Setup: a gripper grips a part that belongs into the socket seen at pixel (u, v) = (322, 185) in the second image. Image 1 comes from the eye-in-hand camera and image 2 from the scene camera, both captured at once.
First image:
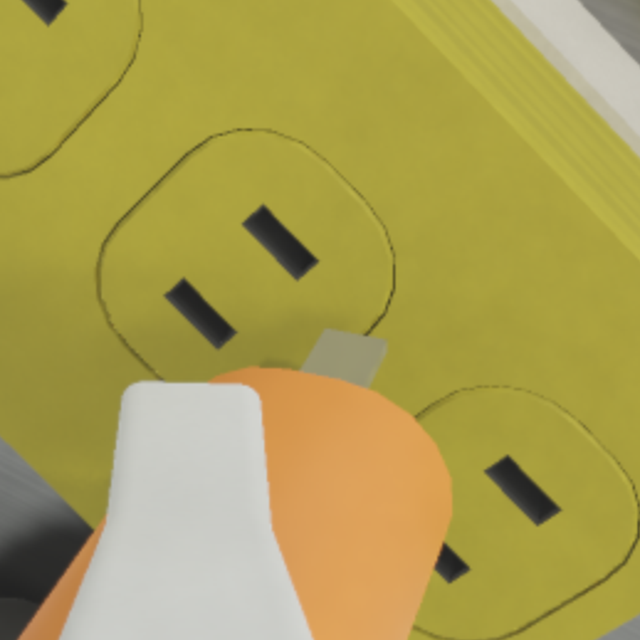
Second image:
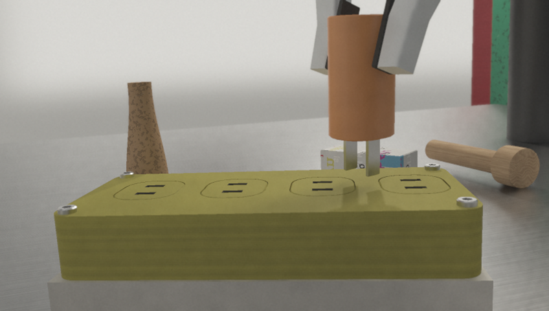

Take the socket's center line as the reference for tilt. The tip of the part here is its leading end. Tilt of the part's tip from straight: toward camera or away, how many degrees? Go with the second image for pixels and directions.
Away, 3°
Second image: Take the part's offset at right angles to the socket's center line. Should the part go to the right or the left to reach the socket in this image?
The left
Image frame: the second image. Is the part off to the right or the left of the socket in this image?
The right
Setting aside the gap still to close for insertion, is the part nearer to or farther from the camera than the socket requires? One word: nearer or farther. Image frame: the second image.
farther
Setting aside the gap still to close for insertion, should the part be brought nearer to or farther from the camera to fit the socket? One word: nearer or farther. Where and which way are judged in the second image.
nearer
